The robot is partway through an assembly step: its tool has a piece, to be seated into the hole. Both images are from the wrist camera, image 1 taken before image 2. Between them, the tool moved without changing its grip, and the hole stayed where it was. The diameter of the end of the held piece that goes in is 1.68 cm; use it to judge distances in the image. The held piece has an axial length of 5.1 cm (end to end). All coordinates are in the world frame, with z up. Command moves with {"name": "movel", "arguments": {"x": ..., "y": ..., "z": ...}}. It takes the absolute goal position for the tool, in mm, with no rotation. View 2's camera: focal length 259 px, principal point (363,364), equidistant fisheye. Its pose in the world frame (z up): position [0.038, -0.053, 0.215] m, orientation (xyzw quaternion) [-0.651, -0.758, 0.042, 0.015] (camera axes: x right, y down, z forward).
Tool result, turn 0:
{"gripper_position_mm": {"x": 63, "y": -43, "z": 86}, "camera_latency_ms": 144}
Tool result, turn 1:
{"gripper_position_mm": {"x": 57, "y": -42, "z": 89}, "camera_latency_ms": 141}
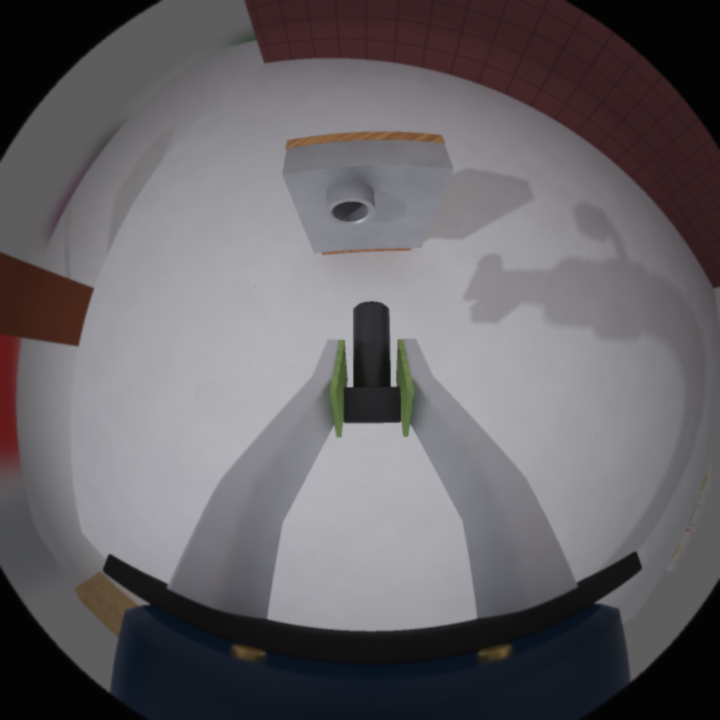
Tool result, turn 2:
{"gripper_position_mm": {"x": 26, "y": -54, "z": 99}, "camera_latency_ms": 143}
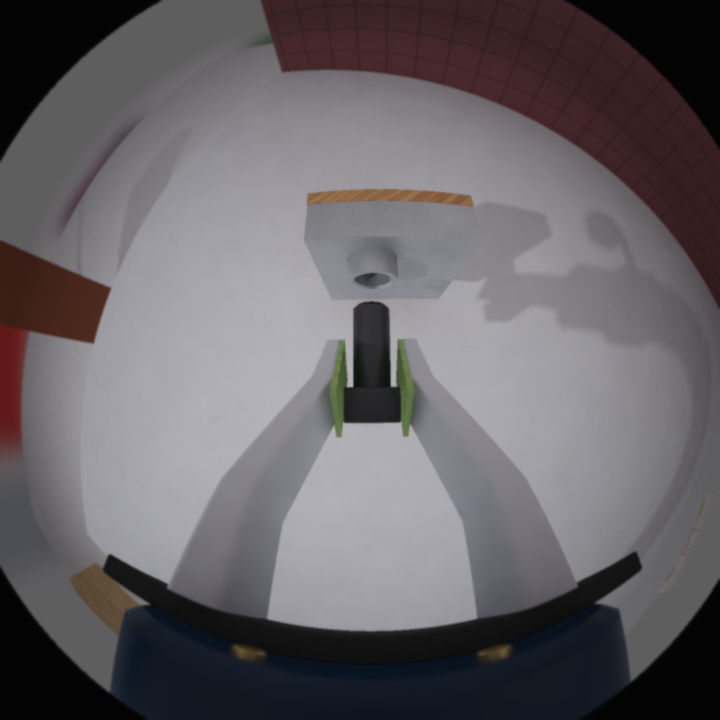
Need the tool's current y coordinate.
-54
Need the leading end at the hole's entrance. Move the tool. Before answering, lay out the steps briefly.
Now at {"x": 26, "y": -54, "z": 99}
Move by {"x": -12, "y": -1, "z": 0}
x: 26 - 12 = 14
y: -54 - 1 = -55
z: 99 + 0 = 99
Answer: {"name": "movel", "arguments": {"x": 14, "y": -55, "z": 99}}
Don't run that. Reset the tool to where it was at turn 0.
{"name": "movel", "arguments": {"x": 63, "y": -43, "z": 86}}
